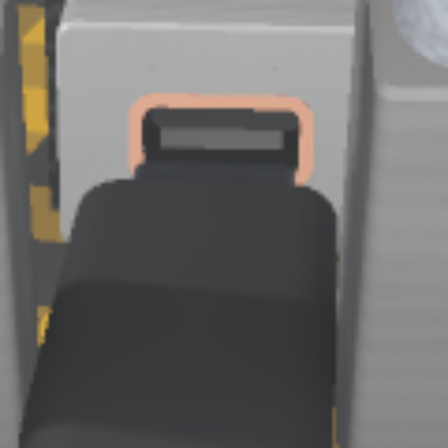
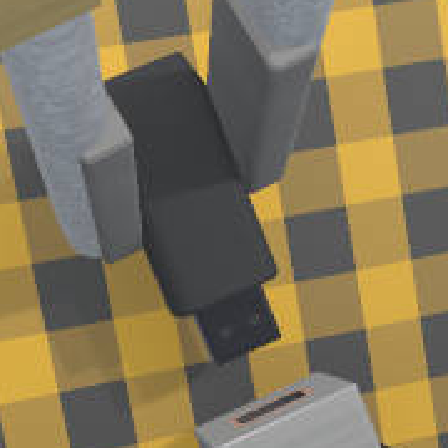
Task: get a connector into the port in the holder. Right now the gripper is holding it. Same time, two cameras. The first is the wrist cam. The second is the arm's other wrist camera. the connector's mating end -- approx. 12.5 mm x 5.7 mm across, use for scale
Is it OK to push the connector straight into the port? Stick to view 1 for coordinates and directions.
Yes. It's lined up and straight, so slide it straight in.
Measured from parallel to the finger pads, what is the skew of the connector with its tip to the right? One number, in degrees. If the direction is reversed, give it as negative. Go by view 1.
+4
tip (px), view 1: (214, 196)
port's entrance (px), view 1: (220, 142)
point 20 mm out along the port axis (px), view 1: (208, 244)
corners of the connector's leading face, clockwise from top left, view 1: (133, 159), (296, 163), (294, 231), (134, 227)
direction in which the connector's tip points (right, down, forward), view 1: [0.06, -0.47, 0.88]
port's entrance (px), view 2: (270, 407)
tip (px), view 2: (247, 350)
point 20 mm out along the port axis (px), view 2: (227, 302)
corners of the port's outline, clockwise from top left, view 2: (233, 419), (297, 390), (307, 394), (242, 425)
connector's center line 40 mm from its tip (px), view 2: (158, 130)
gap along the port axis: 10.9 mm
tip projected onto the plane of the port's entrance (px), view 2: (270, 407)
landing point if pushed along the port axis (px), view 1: (220, 143)
